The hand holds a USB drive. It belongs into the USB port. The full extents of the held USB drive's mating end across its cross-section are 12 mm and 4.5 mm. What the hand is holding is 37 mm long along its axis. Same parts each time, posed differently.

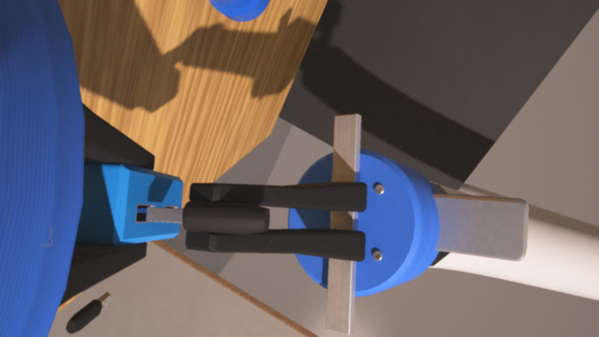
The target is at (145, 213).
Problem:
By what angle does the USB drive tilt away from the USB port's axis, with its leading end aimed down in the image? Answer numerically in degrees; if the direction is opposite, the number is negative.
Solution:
0.0
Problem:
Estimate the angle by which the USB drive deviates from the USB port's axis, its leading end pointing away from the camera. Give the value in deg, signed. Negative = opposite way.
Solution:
0.0
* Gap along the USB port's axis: 3 mm

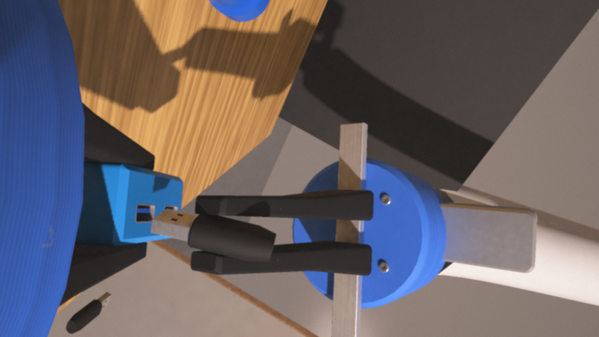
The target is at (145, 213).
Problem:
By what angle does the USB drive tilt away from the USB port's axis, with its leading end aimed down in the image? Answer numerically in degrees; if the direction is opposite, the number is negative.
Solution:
-10.4
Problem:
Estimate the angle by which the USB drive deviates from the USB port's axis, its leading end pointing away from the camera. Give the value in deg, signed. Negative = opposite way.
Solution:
-5.5
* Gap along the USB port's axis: 6 mm

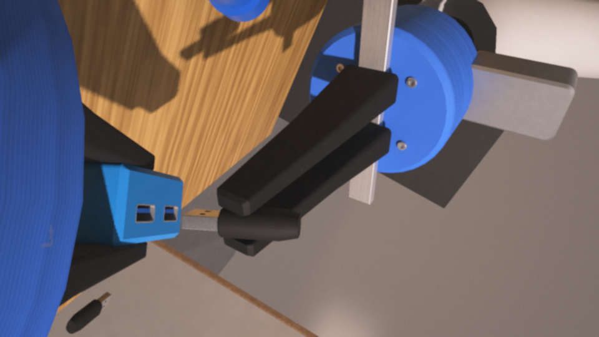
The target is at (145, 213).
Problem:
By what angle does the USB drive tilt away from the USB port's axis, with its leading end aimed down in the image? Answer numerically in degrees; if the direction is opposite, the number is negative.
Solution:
-0.7
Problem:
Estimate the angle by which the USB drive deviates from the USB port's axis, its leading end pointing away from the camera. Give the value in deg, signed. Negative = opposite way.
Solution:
0.6
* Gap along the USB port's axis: 13 mm

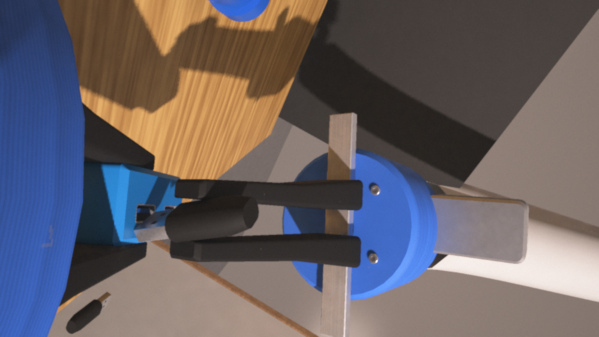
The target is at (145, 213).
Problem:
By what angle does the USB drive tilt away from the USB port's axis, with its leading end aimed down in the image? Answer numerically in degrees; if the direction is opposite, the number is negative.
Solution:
9.1
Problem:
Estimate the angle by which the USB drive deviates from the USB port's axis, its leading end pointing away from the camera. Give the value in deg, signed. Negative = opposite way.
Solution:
15.4
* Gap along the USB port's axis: 2 mm

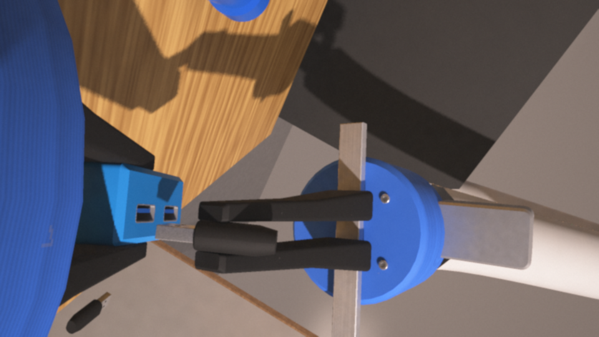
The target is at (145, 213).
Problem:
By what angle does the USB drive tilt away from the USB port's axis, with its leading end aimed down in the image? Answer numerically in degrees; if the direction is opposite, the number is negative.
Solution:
-2.7
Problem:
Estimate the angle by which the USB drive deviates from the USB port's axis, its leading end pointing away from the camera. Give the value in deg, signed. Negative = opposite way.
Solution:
-4.7
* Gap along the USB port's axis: 6 mm

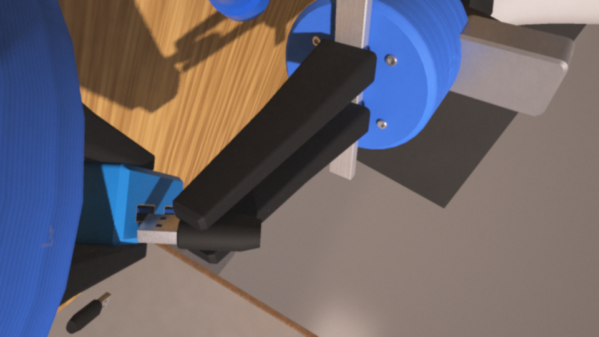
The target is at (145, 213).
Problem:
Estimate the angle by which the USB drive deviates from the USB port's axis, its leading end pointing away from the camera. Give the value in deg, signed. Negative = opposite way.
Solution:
-9.8
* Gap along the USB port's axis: 1 mm

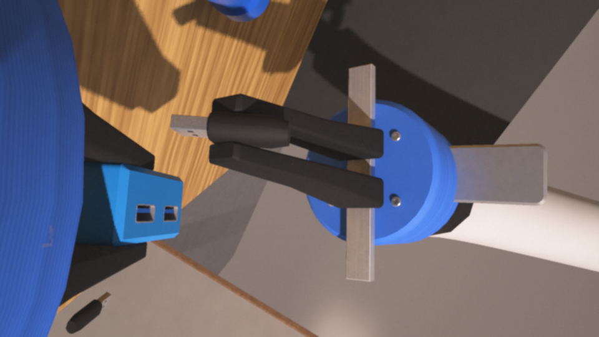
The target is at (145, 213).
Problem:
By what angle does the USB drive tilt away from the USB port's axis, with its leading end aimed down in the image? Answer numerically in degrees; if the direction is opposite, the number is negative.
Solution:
-2.1
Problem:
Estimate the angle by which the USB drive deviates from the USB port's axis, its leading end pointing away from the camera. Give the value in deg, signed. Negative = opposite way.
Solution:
-1.8
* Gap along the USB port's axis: 9 mm

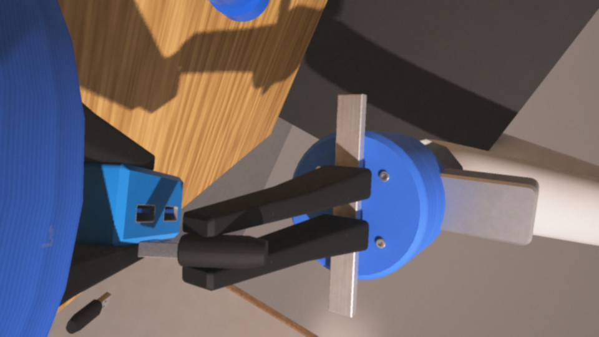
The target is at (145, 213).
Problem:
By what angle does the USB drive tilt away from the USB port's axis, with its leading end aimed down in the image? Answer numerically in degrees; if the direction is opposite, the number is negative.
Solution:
0.6
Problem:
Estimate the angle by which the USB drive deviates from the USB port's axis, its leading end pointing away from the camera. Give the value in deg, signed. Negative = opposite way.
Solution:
-3.2
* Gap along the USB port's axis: 4 mm
